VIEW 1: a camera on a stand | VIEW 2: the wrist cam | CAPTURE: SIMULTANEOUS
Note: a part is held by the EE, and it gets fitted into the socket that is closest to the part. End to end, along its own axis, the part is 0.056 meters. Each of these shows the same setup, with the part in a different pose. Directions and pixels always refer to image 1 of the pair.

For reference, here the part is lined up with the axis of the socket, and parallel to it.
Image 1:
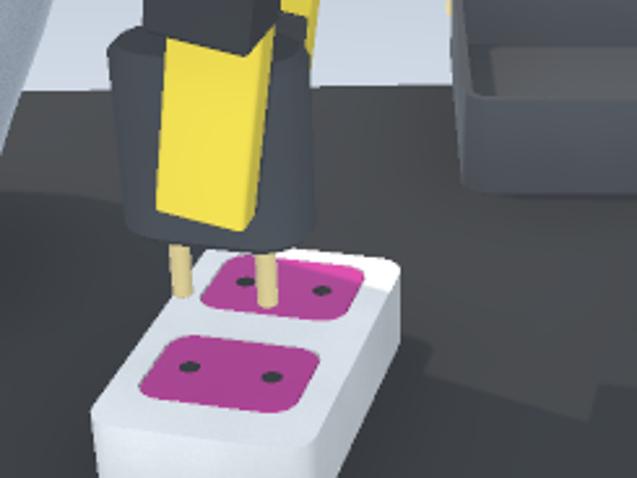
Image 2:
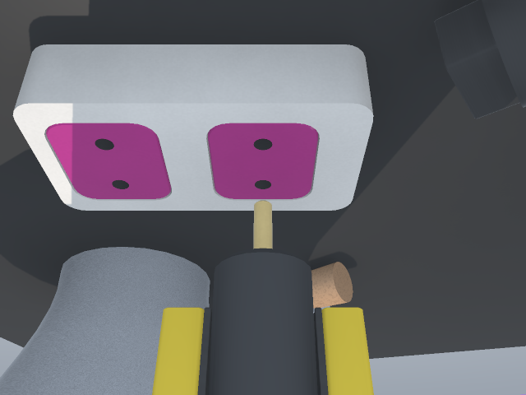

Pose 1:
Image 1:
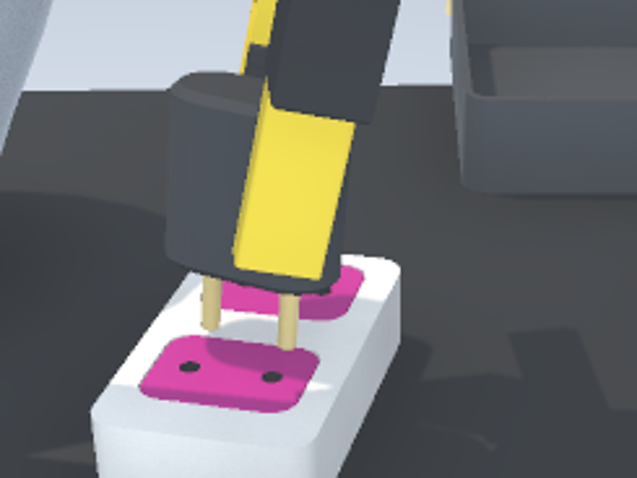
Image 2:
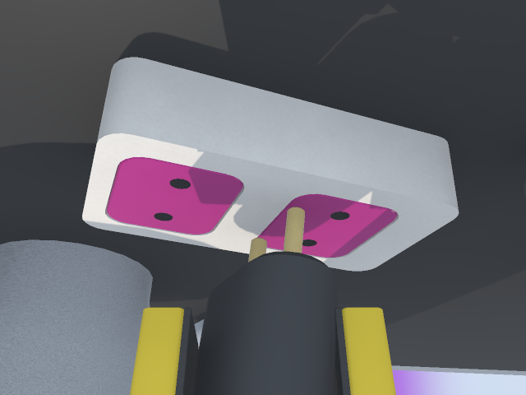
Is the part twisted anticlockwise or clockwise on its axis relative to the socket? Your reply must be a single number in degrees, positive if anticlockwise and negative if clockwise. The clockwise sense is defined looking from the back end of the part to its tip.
-8
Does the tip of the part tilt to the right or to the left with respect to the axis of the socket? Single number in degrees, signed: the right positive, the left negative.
-6
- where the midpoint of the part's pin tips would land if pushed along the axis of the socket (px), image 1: (248, 342)
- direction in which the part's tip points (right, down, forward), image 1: [-0.11, 0.85, 0.51]

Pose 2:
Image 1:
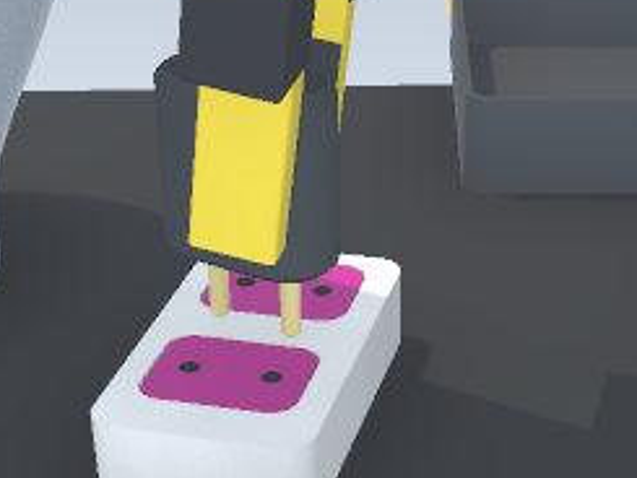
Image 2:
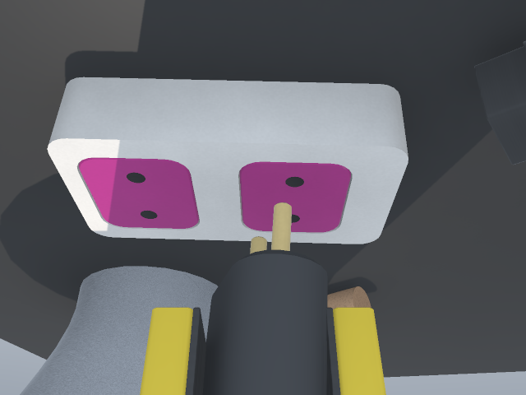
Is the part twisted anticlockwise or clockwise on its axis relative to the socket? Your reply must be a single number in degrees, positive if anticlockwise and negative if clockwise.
-18
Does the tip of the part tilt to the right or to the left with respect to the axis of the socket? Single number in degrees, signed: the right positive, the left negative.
-1
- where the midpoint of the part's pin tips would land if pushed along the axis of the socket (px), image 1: (257, 361)
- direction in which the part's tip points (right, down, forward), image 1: [-0.02, 0.82, 0.57]

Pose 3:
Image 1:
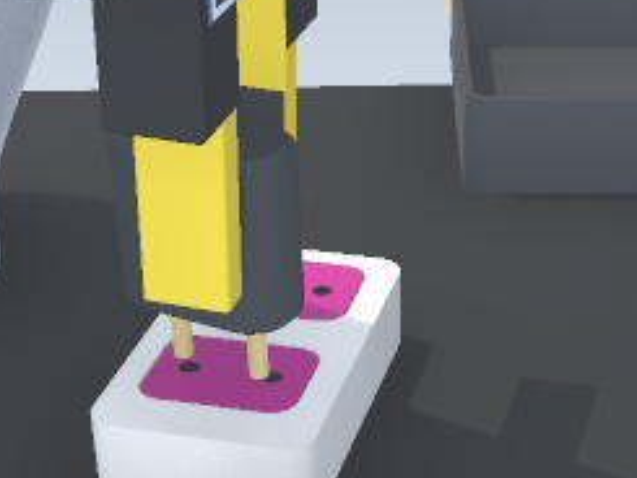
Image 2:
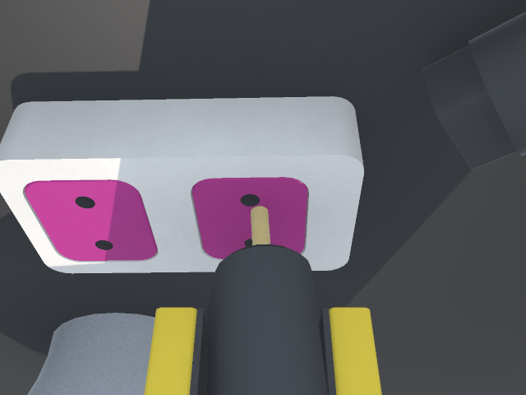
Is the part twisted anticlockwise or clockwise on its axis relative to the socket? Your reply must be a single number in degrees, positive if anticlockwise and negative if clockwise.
-12
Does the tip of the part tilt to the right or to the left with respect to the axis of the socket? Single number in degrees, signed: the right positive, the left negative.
1
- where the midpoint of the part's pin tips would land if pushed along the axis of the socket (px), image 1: (222, 371)
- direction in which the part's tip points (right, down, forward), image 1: [-0.01, 0.77, 0.64]

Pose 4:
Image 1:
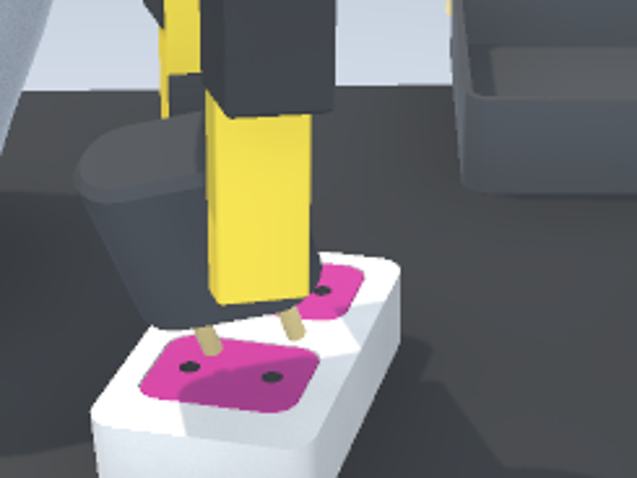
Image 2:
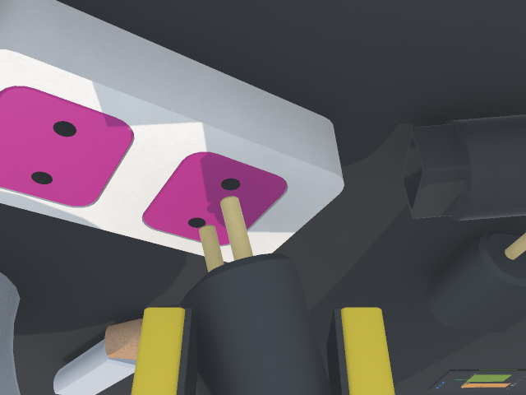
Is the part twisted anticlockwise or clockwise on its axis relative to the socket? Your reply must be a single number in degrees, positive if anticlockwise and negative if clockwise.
13
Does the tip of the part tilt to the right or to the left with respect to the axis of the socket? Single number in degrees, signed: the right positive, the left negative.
15
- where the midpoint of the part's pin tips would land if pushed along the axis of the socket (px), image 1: (257, 371)
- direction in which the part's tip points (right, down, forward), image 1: [0.21, 0.58, 0.79]
